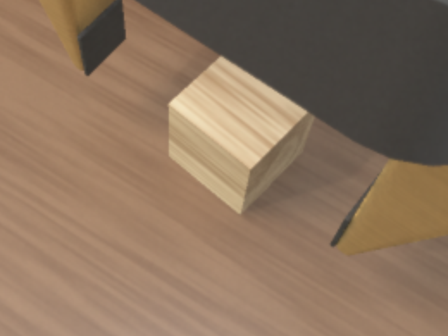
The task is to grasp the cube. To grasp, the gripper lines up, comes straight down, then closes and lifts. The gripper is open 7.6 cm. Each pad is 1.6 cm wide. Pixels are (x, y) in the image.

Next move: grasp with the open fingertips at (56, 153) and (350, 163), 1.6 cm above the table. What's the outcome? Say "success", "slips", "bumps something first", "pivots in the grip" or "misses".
slips
